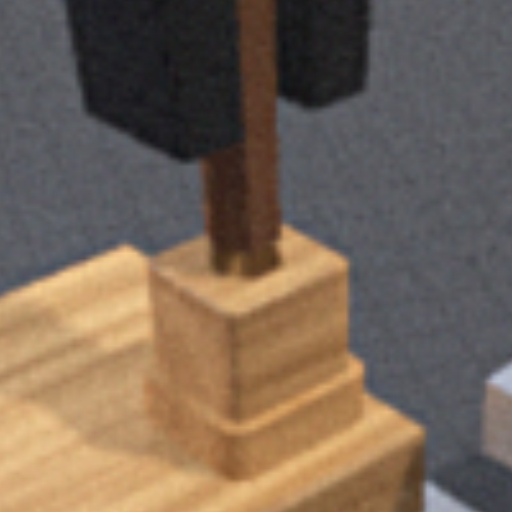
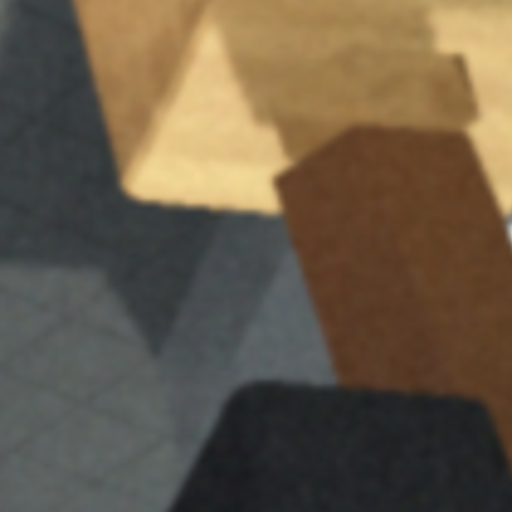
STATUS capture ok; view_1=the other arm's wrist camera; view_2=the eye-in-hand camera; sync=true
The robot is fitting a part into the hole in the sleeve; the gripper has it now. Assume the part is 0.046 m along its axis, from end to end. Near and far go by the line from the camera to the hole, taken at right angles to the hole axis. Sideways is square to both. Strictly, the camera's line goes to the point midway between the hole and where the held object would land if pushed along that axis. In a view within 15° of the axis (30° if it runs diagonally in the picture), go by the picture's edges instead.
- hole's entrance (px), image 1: (246, 260)
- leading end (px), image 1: (242, 235)
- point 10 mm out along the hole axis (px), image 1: (243, 193)
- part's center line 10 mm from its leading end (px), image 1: (239, 166)
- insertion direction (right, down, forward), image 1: [-0.01, 0.83, 0.56]
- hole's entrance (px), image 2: (373, 109)
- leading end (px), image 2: (379, 186)
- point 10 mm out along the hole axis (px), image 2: (440, 282)
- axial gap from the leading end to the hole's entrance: 4.4 mm
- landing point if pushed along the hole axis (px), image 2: (352, 114)
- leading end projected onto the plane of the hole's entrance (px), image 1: (244, 263)
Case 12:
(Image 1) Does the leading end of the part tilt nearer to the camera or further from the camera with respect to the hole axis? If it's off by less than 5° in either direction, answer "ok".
ok
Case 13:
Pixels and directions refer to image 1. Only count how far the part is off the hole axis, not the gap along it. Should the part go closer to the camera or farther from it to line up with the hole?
Farther
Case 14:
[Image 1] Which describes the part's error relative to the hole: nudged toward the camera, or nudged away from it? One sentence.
It's nudged toward the camera.
